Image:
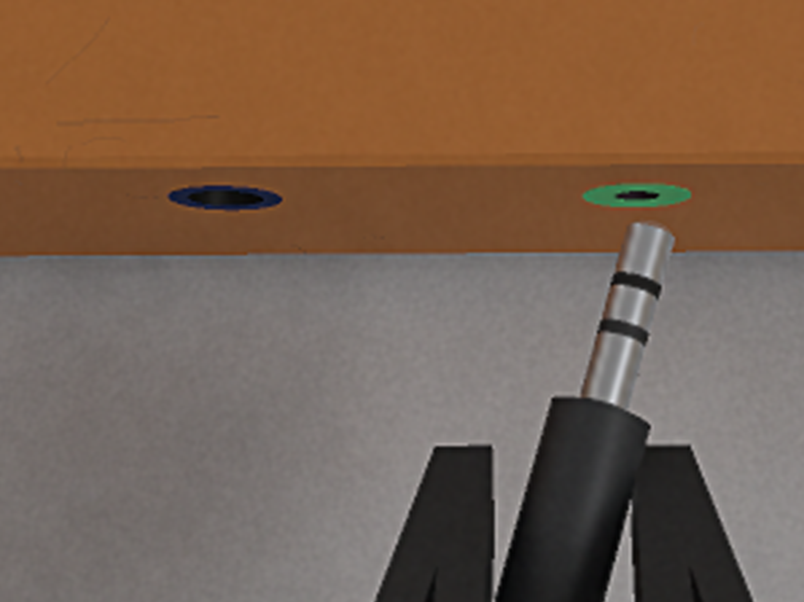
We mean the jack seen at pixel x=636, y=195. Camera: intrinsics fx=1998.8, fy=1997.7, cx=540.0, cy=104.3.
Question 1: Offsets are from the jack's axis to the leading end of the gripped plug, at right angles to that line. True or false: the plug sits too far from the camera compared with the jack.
False

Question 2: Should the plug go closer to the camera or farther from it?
Farther

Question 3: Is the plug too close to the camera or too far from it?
Too close

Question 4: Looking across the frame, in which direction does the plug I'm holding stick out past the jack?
To the right.

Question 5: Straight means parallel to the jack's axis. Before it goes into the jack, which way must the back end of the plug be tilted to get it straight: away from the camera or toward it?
The back end must be tilted 7° away from the camera.

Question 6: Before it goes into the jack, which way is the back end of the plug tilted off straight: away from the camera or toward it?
The back end is tilted 7° toward the camera.

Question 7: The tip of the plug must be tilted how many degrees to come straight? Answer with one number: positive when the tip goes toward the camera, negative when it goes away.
+7°

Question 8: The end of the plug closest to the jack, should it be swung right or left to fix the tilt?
It should be swung left.

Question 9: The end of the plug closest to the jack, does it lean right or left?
It leans right.

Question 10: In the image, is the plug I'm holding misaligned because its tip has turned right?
Yes
